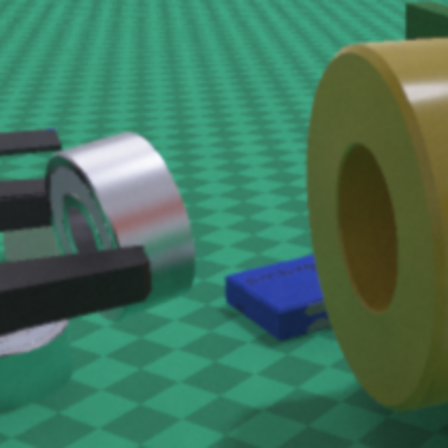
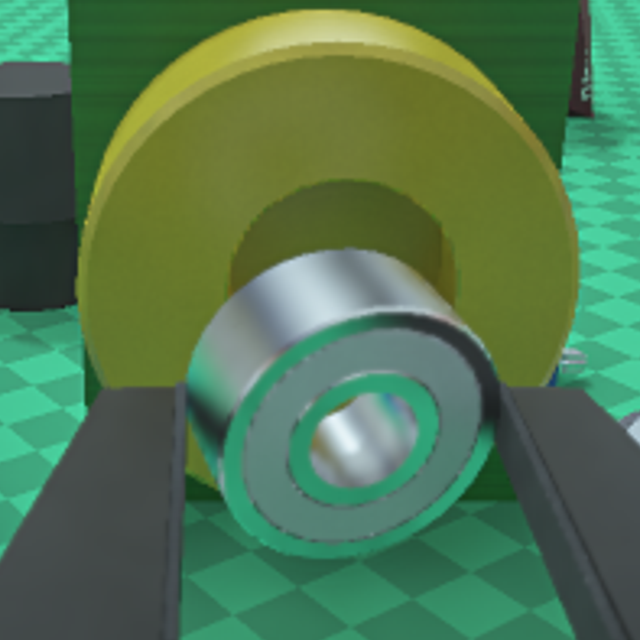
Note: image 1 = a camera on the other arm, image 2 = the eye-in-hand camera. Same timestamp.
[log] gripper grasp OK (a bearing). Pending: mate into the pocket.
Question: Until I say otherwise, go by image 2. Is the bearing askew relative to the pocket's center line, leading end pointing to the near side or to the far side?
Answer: near side

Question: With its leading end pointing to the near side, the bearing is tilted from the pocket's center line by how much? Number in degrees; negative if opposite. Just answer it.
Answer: +10

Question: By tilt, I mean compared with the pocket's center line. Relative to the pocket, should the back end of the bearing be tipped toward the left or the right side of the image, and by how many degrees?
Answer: Toward the left side, 14 degrees

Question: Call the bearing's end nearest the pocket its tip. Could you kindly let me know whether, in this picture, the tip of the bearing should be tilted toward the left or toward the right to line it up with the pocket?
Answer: The tip should be tilted toward the right.

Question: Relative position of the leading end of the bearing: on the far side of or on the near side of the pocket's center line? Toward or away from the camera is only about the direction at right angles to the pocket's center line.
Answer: near side

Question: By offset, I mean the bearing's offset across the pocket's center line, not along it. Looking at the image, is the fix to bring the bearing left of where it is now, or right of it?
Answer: The fix is to bring it right.

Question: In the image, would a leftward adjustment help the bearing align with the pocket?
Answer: No
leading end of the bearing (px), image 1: (151, 215)
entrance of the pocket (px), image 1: (364, 228)
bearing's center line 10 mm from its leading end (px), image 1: (87, 237)
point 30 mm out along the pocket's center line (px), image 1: (170, 255)
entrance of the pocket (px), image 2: (342, 292)
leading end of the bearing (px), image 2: (320, 375)
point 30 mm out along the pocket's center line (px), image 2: (372, 414)
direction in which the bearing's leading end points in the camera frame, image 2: [-0.28, -0.50, 0.82]
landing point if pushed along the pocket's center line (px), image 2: (299, 253)
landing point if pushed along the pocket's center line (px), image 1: (353, 191)

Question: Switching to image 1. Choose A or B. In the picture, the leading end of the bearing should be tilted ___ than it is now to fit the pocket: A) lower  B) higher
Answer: A

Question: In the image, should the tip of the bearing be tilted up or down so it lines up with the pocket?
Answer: down
